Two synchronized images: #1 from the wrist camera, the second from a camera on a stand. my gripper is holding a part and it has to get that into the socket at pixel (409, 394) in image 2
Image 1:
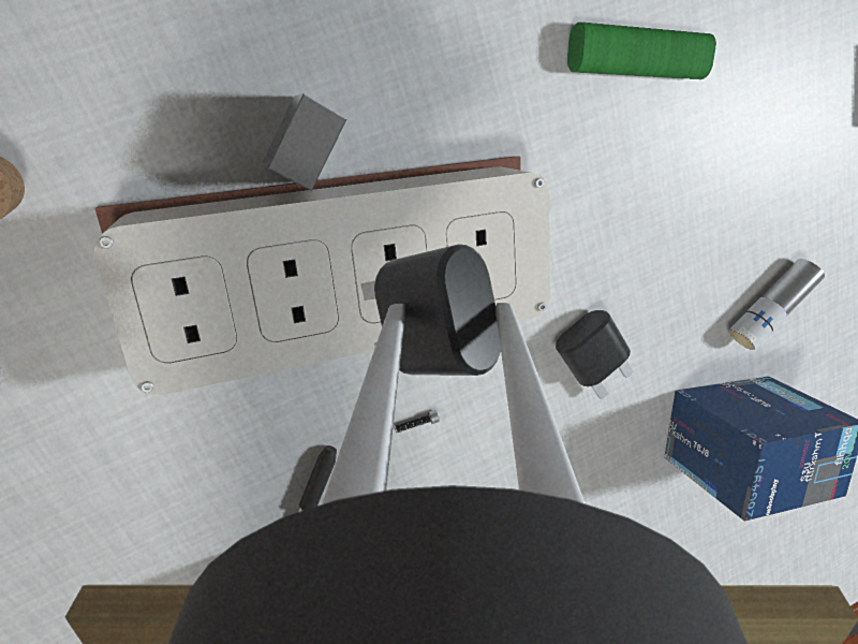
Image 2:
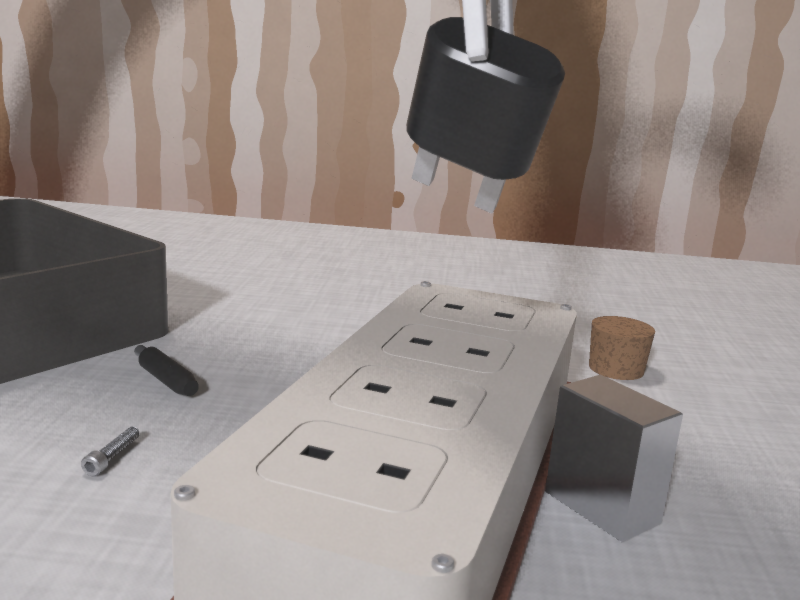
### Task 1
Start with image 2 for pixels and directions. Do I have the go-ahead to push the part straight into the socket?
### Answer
No. Tilt the part's back end 9° left and 29° farther from the camera, pivoting on its tip. Move the part 8.6 mm left and 21.7 mm closer to the camera. Then slide it straight in.
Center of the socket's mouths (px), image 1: (392, 274)
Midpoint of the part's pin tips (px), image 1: (372, 320)
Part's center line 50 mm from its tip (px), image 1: (468, 310)
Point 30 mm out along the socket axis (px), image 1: (410, 292)
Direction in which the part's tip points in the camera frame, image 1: [-0.65, 0.08, 0.75]
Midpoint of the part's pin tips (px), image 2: (453, 193)
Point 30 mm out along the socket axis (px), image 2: (416, 305)
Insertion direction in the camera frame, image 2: [-0.06, 0.95, 0.31]
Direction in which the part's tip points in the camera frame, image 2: [-0.18, 0.65, 0.74]
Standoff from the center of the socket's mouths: 61.4 mm
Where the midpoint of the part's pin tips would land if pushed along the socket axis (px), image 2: (438, 369)
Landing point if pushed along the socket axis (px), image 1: (343, 278)
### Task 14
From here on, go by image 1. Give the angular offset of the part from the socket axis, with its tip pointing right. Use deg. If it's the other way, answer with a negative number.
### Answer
-24
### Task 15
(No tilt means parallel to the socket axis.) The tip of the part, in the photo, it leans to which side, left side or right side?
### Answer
left
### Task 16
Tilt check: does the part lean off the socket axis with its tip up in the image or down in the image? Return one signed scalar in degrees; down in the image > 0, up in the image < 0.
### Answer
18
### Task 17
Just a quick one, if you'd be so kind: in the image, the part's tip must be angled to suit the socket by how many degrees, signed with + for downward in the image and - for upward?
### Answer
-18°
